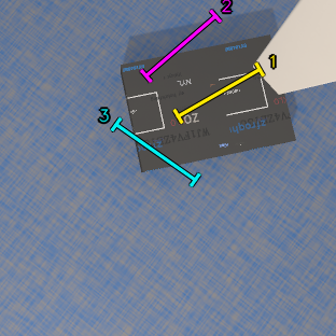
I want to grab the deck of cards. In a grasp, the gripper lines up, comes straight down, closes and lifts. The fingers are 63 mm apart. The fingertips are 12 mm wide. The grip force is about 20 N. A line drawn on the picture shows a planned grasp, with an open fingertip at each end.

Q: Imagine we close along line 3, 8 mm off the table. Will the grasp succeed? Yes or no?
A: No
